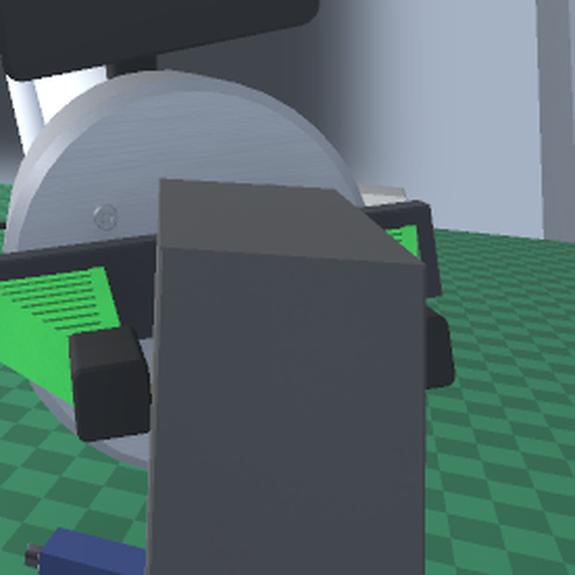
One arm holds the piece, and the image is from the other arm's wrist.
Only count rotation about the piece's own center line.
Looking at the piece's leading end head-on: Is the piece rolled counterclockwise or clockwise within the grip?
clockwise

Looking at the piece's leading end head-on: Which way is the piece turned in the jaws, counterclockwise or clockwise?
clockwise

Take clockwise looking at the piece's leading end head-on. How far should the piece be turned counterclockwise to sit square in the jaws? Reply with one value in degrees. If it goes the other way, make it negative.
9

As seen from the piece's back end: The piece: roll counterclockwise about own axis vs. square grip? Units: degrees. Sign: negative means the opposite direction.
9

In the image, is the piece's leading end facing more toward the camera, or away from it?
toward
